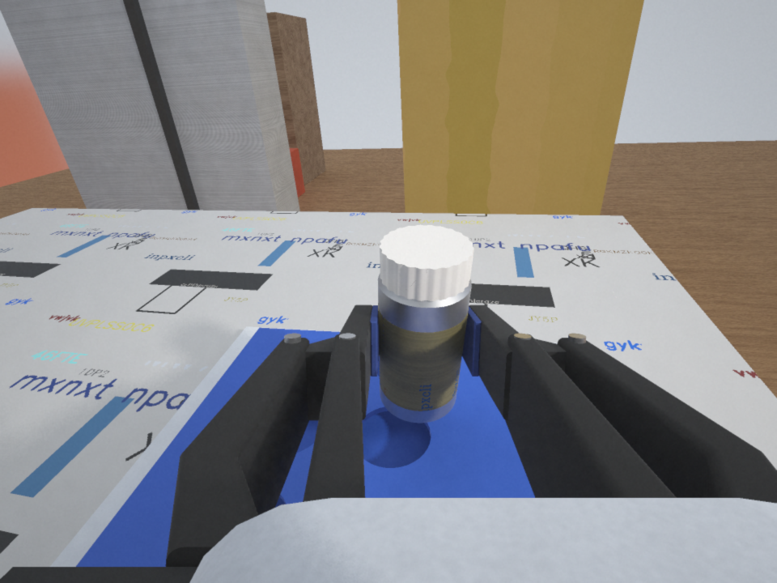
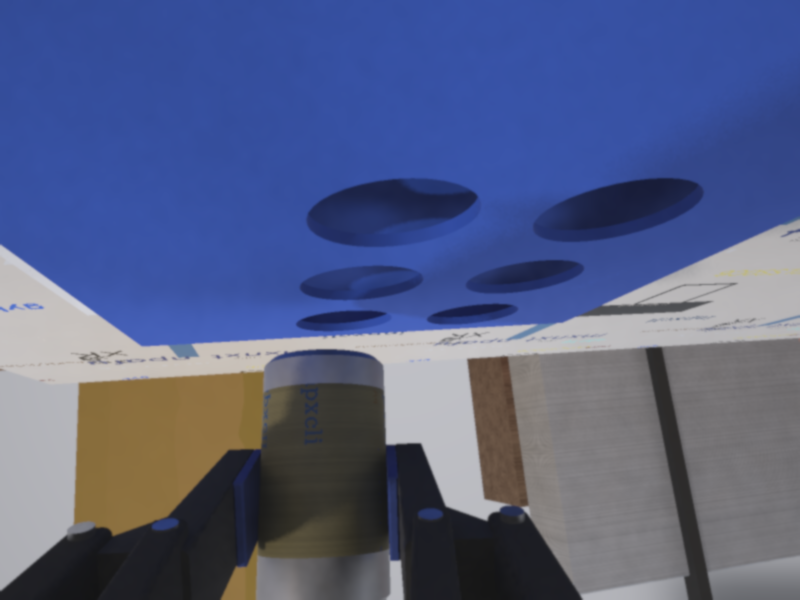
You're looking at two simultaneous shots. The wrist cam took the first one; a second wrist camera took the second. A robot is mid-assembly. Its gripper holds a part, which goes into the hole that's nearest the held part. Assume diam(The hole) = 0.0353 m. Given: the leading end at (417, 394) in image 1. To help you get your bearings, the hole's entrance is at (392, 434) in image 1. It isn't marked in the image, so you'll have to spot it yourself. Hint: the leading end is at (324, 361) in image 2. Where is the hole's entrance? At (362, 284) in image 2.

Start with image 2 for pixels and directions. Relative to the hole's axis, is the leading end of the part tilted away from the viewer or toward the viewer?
Away
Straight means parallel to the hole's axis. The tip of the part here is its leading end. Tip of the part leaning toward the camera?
No
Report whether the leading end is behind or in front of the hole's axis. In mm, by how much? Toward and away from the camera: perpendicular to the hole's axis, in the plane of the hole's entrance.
Behind, 4.1 mm
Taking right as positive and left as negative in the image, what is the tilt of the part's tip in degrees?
4°
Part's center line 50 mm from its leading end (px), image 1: (423, 301)
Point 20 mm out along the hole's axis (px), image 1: (389, 402)
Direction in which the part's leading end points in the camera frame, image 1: [0.00, 0.83, 0.56]
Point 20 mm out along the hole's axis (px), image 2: (367, 354)
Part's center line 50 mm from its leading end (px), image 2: (324, 554)
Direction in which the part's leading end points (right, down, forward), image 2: [-0.04, -0.95, 0.31]
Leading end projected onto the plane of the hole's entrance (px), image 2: (320, 291)
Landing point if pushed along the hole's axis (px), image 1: (418, 427)
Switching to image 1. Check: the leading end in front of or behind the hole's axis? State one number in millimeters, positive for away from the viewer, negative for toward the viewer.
3.4
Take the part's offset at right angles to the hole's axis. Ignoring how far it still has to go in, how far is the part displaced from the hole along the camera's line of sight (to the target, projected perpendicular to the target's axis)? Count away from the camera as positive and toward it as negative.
+3.4 mm
